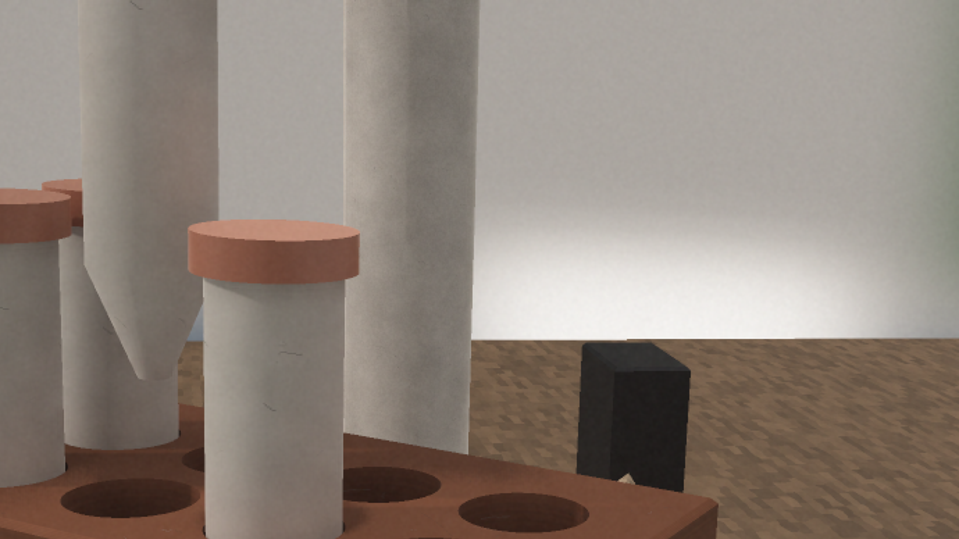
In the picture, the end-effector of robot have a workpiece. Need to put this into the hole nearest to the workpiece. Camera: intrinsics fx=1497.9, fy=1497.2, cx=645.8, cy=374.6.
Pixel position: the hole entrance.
[131, 497]

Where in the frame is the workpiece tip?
[154, 377]

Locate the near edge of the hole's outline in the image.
[131, 517]

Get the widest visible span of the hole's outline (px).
140 px

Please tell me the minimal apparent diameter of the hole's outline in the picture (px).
39 px

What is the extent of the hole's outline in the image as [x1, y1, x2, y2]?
[60, 478, 200, 517]

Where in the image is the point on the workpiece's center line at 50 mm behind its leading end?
[149, 70]

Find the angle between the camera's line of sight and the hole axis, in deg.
73°

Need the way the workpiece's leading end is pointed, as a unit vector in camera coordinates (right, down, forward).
[-0.05, 0.98, 0.21]

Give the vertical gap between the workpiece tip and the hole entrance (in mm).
19.2 mm

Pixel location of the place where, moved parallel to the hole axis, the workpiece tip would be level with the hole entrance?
[156, 487]

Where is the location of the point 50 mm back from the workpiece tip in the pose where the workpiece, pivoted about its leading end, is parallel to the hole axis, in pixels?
[149, 70]

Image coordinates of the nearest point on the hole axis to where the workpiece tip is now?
[129, 384]

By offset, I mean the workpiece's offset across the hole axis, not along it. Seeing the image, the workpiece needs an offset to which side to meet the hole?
The left

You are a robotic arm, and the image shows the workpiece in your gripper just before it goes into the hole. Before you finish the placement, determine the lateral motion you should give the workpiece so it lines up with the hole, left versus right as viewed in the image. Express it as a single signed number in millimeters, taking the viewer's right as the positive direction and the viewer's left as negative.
-4.0 mm

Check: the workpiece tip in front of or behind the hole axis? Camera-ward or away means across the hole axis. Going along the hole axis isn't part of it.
behind

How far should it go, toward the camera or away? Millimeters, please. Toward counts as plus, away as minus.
+4.9 mm

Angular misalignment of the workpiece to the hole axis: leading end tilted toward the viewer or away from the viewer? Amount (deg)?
0°
